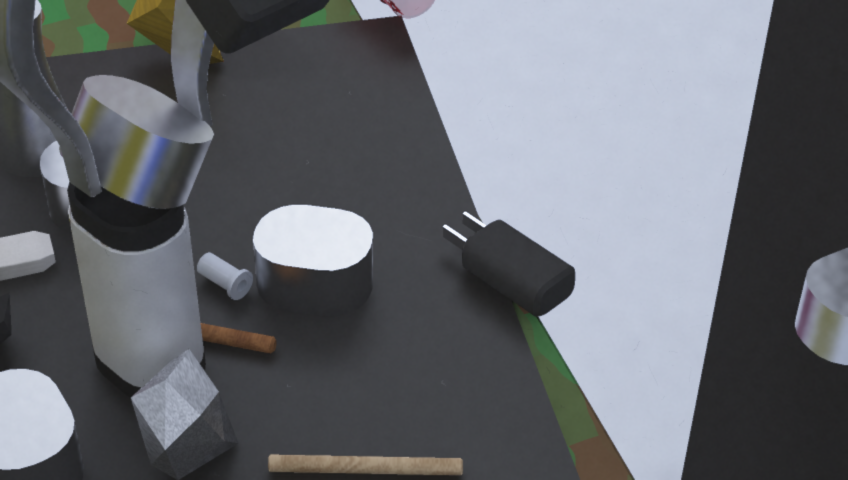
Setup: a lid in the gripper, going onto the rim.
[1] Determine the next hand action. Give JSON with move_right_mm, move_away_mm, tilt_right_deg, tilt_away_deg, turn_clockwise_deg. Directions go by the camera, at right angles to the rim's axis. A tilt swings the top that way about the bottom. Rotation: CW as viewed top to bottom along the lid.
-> {"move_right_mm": -0.7, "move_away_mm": 2.3, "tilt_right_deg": -27, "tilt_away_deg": -14, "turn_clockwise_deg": 13}
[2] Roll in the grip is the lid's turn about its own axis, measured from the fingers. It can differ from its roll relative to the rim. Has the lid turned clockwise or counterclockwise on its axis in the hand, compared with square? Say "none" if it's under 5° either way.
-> counterclockwise
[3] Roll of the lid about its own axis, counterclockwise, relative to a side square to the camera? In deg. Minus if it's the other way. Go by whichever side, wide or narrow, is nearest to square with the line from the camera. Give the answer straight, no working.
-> -30
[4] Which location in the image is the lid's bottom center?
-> (123, 173)
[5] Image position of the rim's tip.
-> (124, 193)
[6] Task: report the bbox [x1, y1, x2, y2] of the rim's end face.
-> [67, 156, 182, 231]
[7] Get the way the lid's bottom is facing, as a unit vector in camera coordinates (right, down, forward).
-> [-0.40, 0.85, 0.34]
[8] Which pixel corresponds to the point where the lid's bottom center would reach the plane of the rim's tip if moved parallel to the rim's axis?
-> (127, 196)
